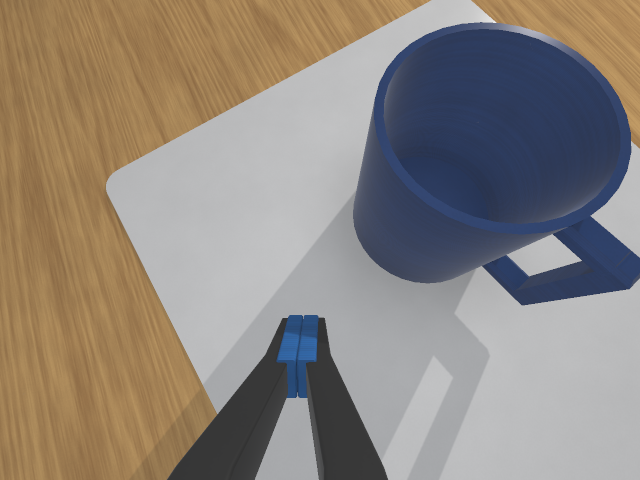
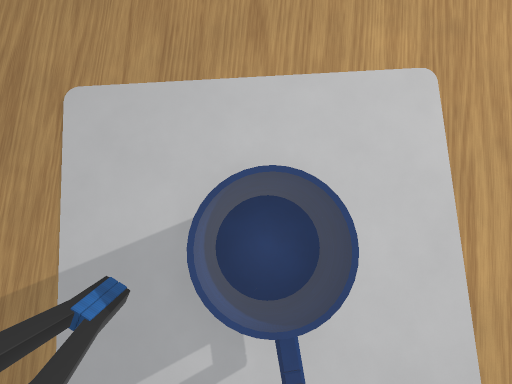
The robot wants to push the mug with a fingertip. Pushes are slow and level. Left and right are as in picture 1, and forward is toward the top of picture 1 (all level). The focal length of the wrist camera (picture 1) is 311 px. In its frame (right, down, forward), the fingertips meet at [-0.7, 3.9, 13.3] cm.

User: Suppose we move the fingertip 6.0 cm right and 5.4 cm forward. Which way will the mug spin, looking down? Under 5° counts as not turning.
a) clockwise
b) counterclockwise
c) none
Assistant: c

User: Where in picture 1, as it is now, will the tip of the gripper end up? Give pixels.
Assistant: [432, 211]

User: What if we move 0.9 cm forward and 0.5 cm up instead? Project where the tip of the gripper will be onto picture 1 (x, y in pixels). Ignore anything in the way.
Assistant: [303, 307]

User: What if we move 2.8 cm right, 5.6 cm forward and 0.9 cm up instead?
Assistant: [365, 200]
